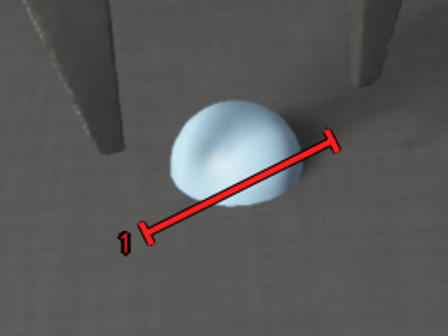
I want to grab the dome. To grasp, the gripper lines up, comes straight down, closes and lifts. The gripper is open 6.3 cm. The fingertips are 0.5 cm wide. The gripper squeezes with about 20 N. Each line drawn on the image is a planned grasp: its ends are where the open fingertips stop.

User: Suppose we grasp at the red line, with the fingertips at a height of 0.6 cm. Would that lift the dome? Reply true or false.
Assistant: false
